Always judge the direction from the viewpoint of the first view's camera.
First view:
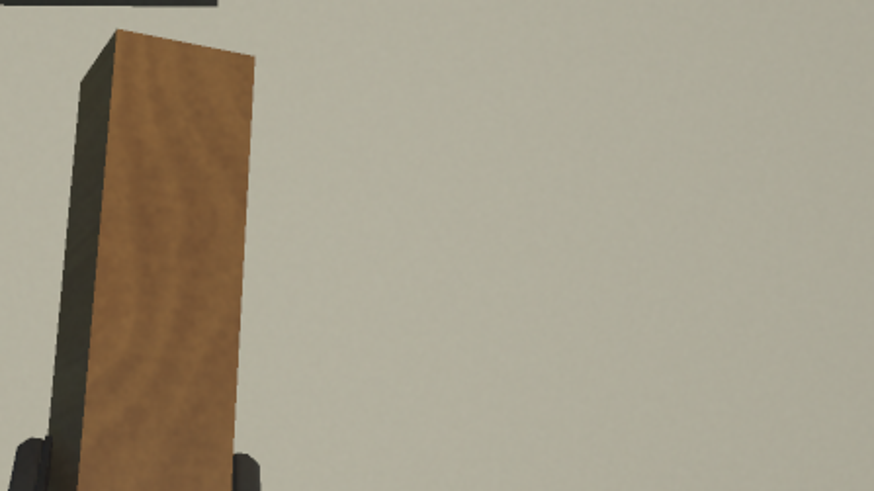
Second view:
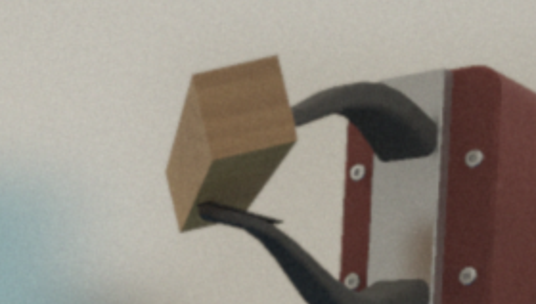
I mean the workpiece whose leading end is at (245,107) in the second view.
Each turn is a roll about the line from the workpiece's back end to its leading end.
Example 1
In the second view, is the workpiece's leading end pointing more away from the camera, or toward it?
toward
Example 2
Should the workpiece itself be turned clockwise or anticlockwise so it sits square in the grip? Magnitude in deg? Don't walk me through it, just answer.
16 degrees anticlockwise
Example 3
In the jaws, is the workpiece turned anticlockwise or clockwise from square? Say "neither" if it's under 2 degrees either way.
clockwise
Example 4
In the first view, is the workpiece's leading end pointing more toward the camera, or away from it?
away
